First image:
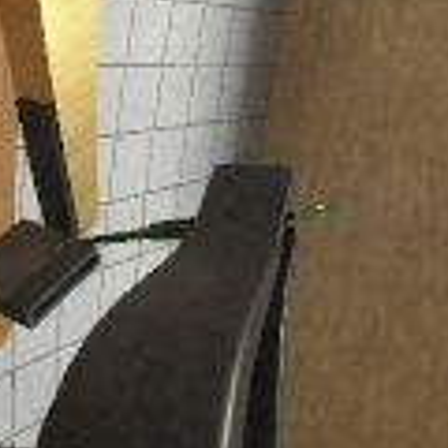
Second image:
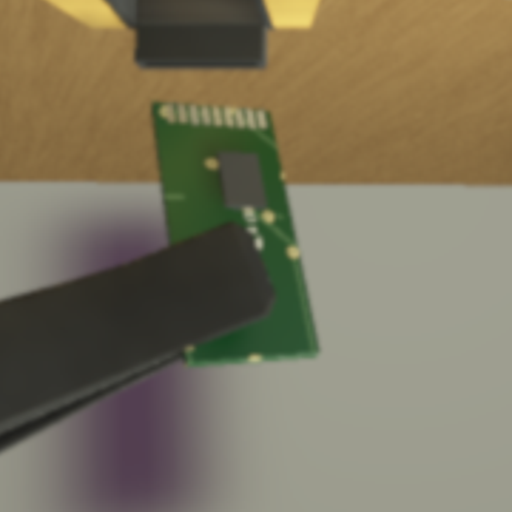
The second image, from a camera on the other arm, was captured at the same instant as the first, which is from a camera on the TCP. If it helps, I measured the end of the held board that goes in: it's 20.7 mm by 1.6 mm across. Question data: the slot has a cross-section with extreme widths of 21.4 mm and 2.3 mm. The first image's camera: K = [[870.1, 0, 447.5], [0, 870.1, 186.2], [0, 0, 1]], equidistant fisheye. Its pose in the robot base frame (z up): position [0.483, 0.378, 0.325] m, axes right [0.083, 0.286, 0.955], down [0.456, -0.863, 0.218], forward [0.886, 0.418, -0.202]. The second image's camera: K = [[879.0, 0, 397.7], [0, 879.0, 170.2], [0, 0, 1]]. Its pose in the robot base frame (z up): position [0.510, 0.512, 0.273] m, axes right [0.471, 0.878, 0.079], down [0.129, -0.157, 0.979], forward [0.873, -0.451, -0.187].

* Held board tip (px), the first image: (112, 237)
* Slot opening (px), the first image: (65, 286)
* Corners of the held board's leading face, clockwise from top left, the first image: (80, 238), (139, 228), (141, 236), (81, 246)
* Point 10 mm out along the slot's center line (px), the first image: (100, 301)
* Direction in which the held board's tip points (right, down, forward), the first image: [-0.97, 0.12, 0.23]
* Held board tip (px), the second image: (212, 108)
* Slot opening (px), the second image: (201, 65)
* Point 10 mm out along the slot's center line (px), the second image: (199, 116)
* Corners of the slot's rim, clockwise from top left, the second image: (142, 63), (257, 63), (258, 67), (145, 67)
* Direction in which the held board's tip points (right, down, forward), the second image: [-0.24, -0.85, 0.46]
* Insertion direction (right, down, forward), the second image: [-0.01, -0.98, 0.20]
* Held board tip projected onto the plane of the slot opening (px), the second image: (214, 39)
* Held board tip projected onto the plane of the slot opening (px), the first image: (67, 220)

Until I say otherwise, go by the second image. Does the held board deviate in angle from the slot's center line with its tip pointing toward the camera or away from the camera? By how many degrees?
Away, 19°

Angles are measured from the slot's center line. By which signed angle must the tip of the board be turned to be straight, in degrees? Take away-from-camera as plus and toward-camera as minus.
-19°

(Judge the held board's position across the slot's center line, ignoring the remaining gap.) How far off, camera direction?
14.6 mm too close to the camera.

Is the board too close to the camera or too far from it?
Too close

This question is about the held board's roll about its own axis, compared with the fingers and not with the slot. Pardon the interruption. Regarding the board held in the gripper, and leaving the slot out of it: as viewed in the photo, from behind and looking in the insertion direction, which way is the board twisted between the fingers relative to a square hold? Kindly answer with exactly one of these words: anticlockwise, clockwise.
clockwise

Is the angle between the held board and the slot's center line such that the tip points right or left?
Left

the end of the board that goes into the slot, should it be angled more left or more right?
right

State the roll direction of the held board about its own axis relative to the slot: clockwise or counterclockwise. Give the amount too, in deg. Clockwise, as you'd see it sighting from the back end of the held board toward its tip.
Clockwise, 29°

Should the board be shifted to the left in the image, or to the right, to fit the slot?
It should be shifted to the left.
